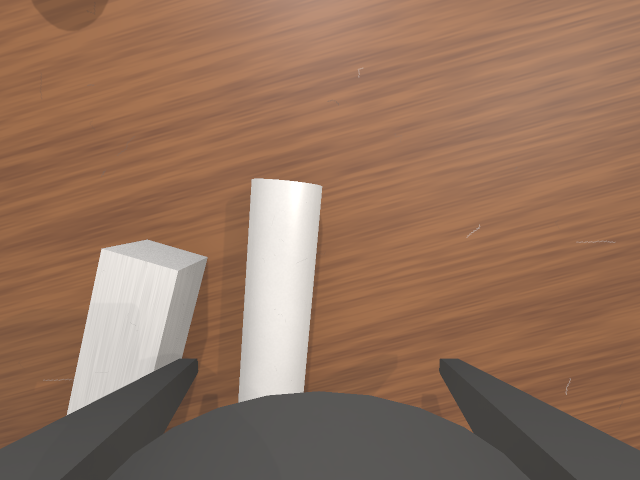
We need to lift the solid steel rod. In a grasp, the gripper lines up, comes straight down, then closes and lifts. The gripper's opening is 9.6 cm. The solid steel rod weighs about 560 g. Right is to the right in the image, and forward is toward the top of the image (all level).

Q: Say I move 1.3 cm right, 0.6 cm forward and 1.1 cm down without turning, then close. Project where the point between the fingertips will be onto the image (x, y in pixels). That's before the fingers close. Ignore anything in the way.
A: (349, 337)

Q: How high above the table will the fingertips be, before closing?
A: 1.0 cm

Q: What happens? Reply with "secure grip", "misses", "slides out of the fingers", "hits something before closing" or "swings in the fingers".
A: secure grip
